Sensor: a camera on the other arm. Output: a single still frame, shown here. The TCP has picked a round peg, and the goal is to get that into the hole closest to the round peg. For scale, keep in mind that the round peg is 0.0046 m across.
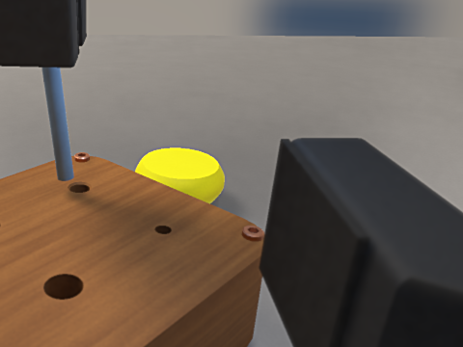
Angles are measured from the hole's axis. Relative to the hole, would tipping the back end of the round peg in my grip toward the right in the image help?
Yes

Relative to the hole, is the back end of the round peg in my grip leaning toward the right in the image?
No

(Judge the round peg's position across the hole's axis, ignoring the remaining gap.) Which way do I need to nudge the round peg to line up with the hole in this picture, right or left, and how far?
Right, 3.8 mm

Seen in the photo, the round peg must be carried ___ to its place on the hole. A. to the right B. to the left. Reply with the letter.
A

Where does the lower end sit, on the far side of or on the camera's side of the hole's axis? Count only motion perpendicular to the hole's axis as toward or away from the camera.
camera's side

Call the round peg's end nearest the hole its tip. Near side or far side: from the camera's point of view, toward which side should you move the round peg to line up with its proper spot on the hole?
Far side
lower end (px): (65,177)
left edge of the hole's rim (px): (69,187)
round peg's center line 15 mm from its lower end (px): (58,126)
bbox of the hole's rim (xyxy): [69, 182, 89, 191]
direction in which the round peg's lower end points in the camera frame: [0.09, 0.92, 0.38]
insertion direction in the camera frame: [-0.01, 0.92, 0.38]
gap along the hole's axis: 4.2 mm
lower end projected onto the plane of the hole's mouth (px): (66,190)
